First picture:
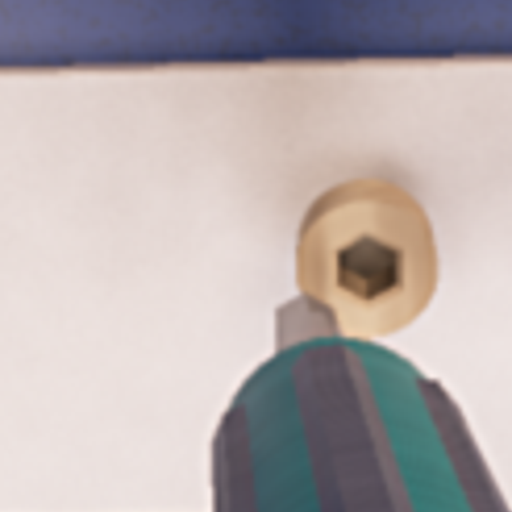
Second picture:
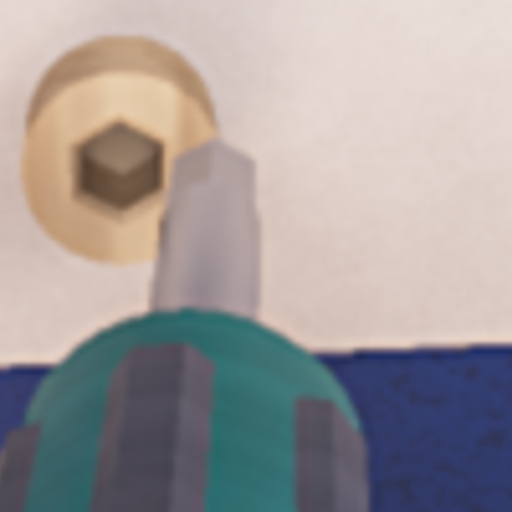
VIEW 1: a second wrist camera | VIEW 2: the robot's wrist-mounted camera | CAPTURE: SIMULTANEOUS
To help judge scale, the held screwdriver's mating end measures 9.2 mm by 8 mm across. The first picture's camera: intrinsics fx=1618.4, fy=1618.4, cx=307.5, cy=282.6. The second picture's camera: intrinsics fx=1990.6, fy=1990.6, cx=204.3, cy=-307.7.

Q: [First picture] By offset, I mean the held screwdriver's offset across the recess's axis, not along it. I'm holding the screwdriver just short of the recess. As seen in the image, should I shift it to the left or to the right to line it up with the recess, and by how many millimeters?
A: To the right, 8.8 mm
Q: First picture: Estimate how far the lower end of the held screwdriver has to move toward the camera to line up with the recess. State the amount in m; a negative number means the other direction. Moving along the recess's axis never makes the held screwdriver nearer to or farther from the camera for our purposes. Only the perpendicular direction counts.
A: 0.0034
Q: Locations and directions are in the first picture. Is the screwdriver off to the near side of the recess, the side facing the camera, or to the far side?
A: far
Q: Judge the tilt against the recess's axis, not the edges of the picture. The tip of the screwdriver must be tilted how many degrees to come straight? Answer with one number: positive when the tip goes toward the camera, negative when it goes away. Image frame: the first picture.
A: +3°
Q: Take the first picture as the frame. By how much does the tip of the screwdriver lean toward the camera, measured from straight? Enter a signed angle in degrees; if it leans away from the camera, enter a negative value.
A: -3°
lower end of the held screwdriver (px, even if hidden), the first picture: (303, 323)
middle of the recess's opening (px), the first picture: (367, 271)
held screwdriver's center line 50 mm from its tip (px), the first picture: (338, 460)
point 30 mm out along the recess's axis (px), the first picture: (372, 347)
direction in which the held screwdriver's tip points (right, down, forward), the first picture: [-0.07, -0.26, 0.96]
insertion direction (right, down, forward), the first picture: [0.01, -0.32, 0.95]
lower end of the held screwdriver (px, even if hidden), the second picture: (214, 179)
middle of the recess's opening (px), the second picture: (121, 169)
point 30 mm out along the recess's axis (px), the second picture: (123, 304)
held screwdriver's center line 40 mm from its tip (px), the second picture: (195, 416)
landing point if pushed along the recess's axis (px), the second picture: (208, 134)
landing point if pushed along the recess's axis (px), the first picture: (305, 295)
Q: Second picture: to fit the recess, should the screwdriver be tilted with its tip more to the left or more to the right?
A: left
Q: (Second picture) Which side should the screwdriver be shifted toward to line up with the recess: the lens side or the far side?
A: the far side
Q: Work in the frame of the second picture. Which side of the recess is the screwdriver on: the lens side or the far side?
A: the lens side
